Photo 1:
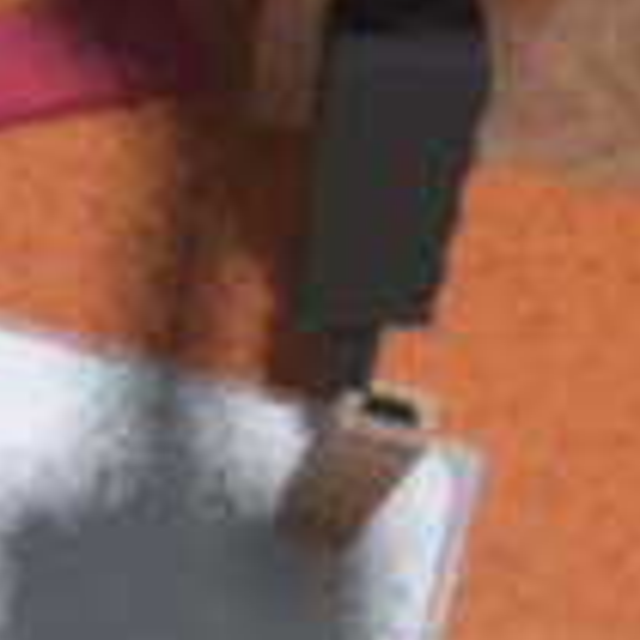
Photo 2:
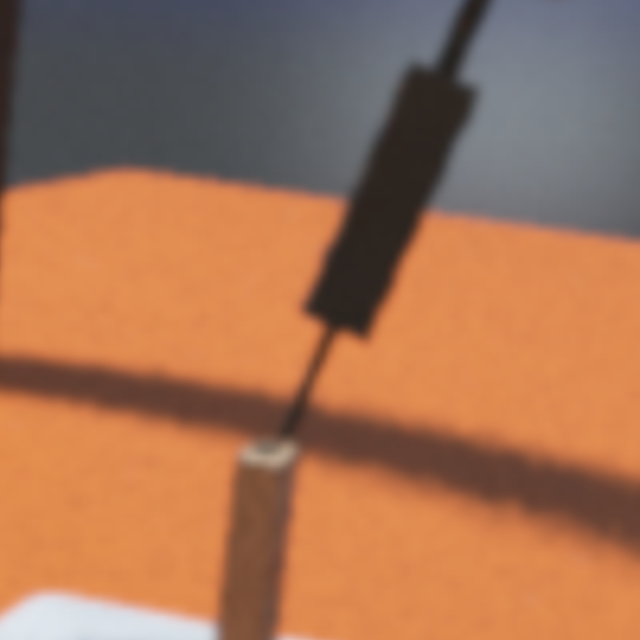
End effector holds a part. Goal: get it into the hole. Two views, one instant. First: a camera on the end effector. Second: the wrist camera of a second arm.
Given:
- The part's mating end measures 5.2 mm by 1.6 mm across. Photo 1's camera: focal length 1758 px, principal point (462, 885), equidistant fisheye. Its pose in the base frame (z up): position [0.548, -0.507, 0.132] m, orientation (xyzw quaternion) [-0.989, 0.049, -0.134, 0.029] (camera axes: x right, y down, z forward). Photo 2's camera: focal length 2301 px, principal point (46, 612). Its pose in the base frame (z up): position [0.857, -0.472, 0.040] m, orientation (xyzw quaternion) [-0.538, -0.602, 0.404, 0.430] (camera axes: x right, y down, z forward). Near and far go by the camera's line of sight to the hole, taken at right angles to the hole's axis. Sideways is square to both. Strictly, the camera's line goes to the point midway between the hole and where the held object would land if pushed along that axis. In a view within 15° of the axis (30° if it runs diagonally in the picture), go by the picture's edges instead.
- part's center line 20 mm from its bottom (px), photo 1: (368, 251)

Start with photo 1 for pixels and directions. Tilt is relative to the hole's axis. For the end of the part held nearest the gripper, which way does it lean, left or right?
left

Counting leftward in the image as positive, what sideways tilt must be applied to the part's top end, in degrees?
-13°

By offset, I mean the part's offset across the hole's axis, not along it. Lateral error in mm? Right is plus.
-4.9 mm

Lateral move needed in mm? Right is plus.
4.9 mm
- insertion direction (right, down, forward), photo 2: [-0.08, 0.95, 0.30]
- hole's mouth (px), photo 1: (390, 409)
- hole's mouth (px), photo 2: (268, 450)
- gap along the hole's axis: 0.5 mm
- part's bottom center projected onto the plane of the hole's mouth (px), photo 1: (341, 390)
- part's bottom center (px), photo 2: (283, 438)
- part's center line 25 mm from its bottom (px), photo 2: (368, 245)

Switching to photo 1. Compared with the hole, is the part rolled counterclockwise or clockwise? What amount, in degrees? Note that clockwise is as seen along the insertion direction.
Hard to tell from this view: somewhere between 5° counterclockwise and 34° counterclockwise. A closer look or another angle would help.
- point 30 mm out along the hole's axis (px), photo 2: (297, 196)
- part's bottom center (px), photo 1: (342, 389)
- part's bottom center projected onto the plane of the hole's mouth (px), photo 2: (283, 442)

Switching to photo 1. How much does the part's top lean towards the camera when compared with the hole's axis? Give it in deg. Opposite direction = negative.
-12

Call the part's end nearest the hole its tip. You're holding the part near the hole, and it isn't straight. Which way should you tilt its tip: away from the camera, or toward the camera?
away
